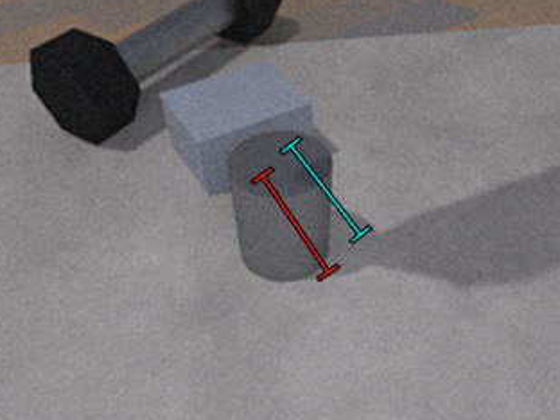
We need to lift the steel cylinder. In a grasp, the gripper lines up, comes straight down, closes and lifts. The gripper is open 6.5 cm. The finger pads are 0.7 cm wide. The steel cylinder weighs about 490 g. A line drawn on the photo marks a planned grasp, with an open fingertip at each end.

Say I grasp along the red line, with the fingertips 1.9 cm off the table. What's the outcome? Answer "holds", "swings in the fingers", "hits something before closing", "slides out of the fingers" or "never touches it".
holds
